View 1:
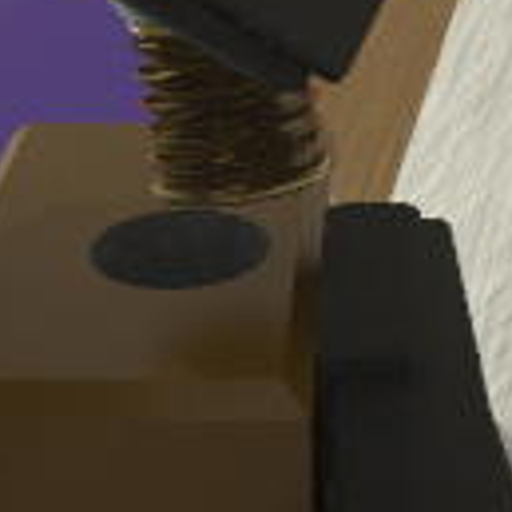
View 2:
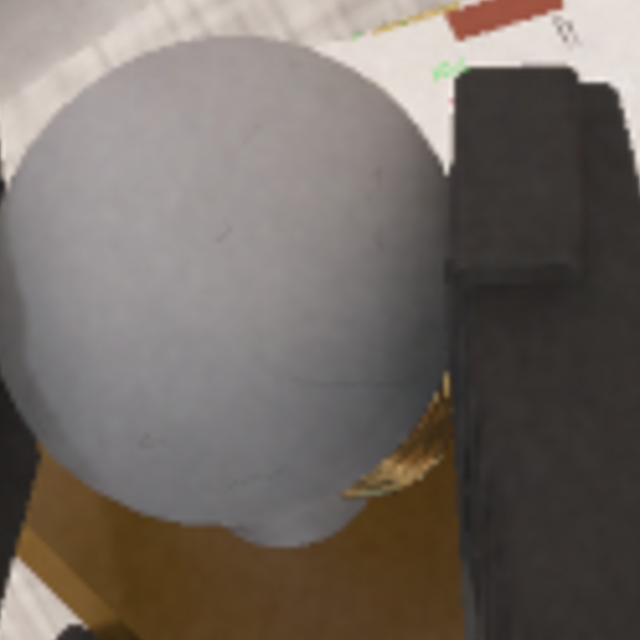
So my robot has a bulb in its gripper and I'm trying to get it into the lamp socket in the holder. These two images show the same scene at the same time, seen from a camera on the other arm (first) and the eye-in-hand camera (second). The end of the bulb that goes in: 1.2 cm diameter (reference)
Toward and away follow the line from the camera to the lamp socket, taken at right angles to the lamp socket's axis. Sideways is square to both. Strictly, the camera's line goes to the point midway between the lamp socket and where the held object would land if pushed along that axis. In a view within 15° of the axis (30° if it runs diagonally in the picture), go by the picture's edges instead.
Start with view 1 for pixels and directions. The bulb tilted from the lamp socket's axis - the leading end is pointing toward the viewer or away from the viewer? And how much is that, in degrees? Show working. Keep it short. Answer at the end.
If it were straight, the bulb would be seen about 66° from end-on
It's seen about 76° from end-on
Its rear end leans 76 - 66 = 10° away from the viewer, so its leading end points toward the viewer
Answer: toward, 10 deg

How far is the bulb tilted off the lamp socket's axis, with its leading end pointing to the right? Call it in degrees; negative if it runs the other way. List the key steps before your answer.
Leading end at [242, 183]
10 mm back along its center line: [220, 34]
If it were straight, that would be at [238, 39]
The difference has a component of 17.4 px to the left
At about 15.49 px/mm, that's 17.4 / 15.49 = 1.1 mm
Its rear end leans asin(1.1 / 10) = 6° that way, so its leading end points to the right
Answer: 6

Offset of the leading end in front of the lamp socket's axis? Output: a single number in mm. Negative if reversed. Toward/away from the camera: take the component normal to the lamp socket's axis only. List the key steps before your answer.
View 1: leading end at [242, 183], lamp socket at [179, 247]
View 2: leading end at [374, 403], lamp socket at [289, 446]
Let g be the gap along the axis, d the offset away from view 1's camera, and s the offset to the right in view 1
s ≈ 4.3 mm
In view 1 it looks 3.9 mm out along the axis: 0.9 g + 0.43 d - 0.01 s = 3.9
In view 2 it looks -0.2 mm out along the axis: 0.26 g + 0.87 d + 0.42 s = -0.2
Solving: g = 6.4 mm, d = -4.2 mm
Answer: 4.2
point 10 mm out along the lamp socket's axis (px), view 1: [175, 110]
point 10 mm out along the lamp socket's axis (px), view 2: [269, 406]
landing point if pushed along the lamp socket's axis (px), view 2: [383, 429]
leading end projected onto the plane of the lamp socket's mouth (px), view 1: [245, 272]

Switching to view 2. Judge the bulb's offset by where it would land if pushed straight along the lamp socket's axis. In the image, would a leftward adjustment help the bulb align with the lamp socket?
Yes

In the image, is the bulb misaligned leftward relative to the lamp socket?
No
